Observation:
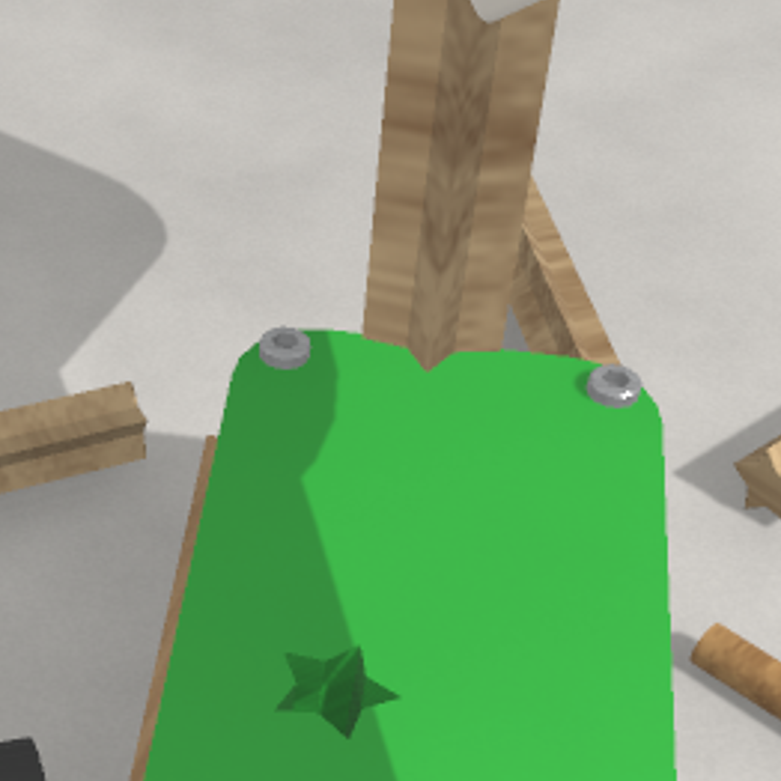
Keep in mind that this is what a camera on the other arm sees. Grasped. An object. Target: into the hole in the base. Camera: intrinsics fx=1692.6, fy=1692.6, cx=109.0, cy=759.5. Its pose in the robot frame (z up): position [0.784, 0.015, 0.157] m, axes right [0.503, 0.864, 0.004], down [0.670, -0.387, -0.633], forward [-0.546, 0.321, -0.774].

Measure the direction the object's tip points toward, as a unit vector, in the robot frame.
[0.06, 0.00, -1.00]
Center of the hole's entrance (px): (333, 688)
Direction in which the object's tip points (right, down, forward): [0.03, 0.67, 0.74]
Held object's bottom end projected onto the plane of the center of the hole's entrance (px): (367, 689)
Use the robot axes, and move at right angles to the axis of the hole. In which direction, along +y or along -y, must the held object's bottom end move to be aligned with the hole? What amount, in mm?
-y, 2.7 mm
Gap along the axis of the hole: 41.8 mm
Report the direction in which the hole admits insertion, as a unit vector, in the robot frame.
[0.00, 0.00, -1.00]
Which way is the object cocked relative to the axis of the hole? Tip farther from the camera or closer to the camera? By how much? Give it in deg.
Closer, 2.6 degrees
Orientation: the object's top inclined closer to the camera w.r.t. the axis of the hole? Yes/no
No
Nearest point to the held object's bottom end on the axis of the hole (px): (390, 332)
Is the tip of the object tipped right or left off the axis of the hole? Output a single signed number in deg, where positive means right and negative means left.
2.5
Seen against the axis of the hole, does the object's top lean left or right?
Left
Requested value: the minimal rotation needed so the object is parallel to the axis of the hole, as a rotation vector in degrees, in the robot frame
[0, 4, 0]
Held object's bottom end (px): (432, 333)
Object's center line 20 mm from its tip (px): (464, 85)
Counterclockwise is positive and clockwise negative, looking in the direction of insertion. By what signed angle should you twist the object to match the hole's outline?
+19.7°
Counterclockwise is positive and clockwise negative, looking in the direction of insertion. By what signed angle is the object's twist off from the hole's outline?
-19.7°
